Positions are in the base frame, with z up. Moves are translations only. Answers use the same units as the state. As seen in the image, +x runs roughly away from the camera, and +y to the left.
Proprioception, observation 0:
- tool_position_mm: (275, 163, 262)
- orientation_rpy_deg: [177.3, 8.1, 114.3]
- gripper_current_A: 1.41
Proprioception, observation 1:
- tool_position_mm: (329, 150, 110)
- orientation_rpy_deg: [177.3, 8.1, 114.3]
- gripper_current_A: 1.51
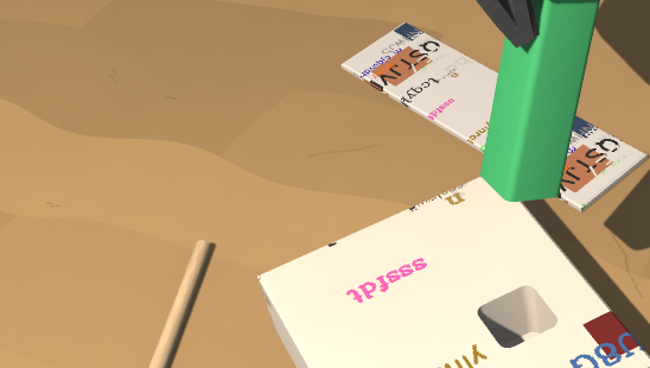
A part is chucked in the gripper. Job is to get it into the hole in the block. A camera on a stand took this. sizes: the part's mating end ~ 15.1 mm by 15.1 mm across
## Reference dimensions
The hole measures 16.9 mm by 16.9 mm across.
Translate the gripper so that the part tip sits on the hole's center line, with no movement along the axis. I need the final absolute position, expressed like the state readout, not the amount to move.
(325, 155, 110)

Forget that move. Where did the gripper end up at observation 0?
(275, 163, 262)
